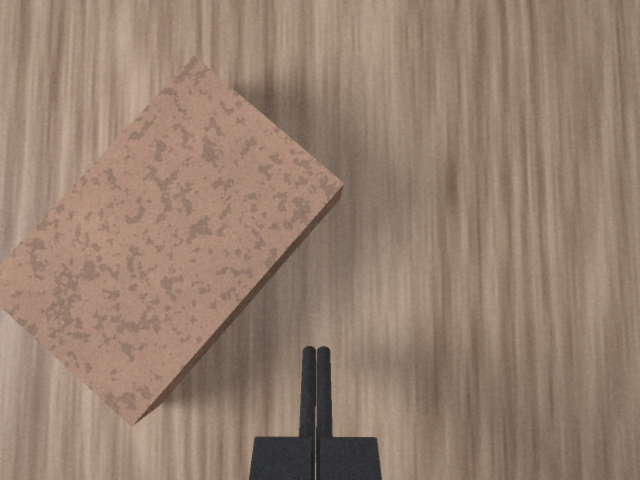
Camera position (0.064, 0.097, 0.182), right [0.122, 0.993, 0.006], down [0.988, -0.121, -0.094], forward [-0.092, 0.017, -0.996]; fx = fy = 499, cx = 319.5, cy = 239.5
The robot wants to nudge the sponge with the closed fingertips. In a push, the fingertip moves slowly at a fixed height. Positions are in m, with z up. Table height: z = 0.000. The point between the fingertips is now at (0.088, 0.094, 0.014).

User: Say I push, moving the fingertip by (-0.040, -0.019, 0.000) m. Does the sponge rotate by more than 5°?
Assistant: Yes.

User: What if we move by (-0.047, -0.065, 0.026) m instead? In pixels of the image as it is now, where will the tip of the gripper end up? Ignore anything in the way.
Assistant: (71, 232)

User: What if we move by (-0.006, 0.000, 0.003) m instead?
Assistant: (314, 341)

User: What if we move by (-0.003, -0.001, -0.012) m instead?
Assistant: (313, 344)

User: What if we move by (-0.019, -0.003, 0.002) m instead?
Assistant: (299, 301)

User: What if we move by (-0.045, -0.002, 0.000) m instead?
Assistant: (294, 223)

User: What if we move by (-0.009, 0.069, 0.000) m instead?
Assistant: (516, 303)
